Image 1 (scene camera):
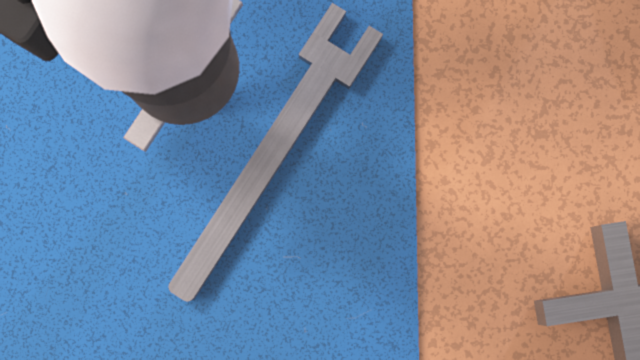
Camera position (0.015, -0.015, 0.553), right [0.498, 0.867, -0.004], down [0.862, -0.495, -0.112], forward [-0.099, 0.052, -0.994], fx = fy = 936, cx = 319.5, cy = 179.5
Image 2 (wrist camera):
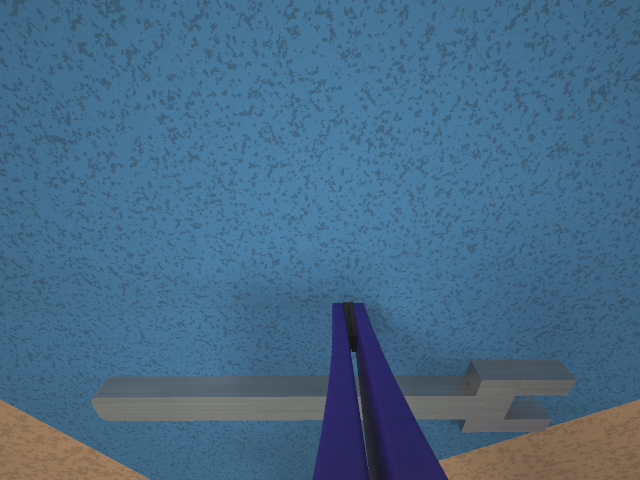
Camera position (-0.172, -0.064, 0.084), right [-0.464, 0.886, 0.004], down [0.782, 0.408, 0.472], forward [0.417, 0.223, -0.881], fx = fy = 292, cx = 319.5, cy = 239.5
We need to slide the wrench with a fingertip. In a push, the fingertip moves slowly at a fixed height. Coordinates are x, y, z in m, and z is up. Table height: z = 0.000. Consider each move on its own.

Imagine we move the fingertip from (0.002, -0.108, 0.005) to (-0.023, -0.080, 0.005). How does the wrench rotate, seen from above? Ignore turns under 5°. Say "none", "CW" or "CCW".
none

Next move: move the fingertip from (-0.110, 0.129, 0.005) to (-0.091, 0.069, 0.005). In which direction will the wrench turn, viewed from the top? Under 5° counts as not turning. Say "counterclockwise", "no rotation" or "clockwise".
no rotation

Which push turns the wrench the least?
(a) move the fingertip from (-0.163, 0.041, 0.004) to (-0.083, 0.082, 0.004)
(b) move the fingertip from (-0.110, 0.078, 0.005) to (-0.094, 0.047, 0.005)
(b)
